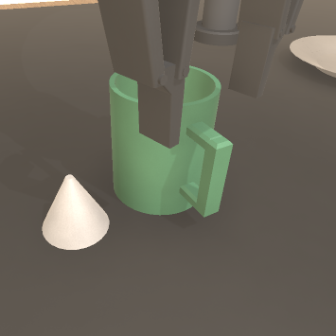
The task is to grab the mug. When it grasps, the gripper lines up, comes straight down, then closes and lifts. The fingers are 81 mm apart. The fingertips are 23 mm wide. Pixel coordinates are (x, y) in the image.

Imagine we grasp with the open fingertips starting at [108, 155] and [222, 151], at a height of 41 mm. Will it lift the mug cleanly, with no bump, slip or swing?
Yes
